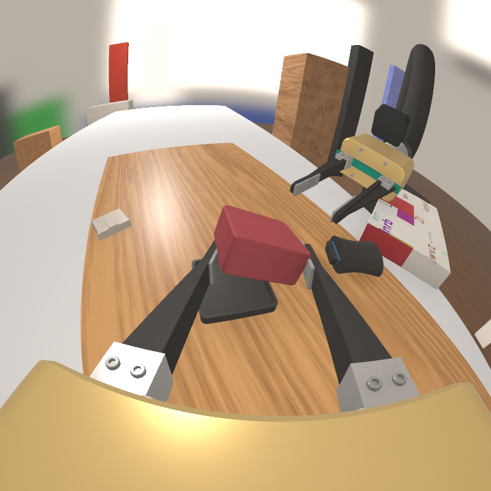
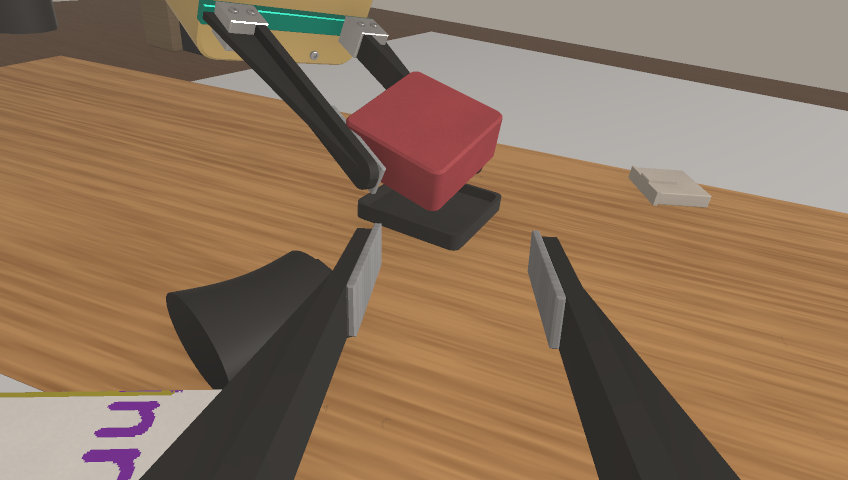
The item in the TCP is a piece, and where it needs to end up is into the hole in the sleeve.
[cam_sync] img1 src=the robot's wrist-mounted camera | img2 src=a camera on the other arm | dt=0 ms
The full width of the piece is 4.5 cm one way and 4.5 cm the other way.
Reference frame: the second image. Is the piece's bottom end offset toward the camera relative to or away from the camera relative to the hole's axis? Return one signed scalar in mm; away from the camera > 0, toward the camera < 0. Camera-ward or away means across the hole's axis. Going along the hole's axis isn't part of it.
-8.4
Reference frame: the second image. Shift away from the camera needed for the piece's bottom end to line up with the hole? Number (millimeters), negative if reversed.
8.4
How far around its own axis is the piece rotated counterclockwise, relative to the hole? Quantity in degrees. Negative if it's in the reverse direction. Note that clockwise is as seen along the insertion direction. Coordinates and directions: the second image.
-6
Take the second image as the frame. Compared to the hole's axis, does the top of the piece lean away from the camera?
no
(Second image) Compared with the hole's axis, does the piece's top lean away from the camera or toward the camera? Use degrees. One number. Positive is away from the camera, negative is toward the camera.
-21
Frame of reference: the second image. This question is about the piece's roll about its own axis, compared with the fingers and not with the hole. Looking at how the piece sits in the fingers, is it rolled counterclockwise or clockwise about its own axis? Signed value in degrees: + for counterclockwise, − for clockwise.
18
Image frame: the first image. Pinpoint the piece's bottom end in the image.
(251, 258)
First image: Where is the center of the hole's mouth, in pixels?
(232, 281)
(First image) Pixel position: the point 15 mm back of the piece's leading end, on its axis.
(261, 236)
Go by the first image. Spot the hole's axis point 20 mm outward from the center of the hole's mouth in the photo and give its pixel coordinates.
(234, 260)
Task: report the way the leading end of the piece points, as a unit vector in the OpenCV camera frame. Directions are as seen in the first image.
[-0.36, 0.84, 0.40]
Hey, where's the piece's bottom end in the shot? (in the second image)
(421, 157)
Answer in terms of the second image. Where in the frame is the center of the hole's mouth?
(432, 198)
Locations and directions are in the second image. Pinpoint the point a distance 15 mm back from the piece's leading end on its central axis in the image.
(424, 128)
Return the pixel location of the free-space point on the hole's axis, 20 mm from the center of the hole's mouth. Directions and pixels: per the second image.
(436, 155)
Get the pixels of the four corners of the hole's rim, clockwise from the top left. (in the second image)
(359, 201), (412, 168), (499, 194), (456, 234)
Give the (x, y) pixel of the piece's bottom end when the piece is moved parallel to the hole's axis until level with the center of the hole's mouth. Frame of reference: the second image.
(417, 205)
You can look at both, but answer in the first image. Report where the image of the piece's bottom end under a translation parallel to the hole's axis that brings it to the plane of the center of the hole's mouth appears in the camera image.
(247, 281)
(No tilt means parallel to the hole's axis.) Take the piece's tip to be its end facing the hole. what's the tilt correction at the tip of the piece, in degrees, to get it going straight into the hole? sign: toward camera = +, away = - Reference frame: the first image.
-16°
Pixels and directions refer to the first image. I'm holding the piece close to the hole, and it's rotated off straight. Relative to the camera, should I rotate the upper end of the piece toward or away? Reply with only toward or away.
toward
